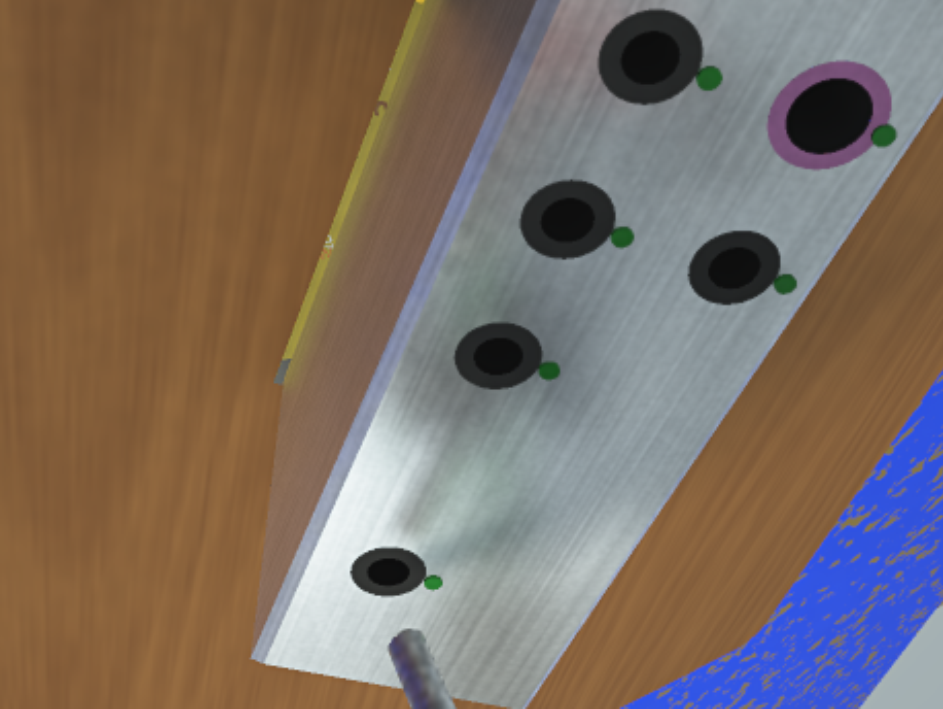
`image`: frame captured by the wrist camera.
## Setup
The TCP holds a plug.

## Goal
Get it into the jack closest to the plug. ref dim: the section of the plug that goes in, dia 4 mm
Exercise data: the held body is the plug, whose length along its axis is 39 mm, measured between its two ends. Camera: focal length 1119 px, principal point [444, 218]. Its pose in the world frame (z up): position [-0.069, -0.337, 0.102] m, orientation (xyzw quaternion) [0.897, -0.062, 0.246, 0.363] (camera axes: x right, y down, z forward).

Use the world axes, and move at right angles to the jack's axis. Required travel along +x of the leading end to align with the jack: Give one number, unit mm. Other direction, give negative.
-1.4
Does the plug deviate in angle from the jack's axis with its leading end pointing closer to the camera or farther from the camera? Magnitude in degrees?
1 degree closer
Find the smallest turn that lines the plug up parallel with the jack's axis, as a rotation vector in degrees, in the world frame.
[-2, -20, 3]
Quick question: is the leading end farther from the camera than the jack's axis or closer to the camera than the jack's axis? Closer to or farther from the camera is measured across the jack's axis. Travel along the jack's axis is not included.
farther
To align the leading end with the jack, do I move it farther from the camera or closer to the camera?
closer
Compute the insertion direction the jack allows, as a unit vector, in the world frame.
[0.46, -0.15, -0.88]
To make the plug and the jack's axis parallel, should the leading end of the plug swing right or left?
right
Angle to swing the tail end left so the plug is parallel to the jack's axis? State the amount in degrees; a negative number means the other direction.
20
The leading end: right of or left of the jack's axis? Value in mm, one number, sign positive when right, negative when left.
1.6
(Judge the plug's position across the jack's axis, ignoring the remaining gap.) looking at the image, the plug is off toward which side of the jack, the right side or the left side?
the right side
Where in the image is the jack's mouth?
[388, 571]
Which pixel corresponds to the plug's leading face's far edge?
[403, 646]
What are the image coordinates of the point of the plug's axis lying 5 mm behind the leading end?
[421, 679]
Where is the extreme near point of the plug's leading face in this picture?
[404, 629]
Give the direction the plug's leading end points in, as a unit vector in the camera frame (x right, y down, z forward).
[-0.37, -0.54, 0.75]
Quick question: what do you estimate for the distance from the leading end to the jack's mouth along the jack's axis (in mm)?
7.2
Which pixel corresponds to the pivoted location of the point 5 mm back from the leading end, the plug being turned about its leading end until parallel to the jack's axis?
[404, 681]
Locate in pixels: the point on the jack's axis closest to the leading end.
[388, 630]
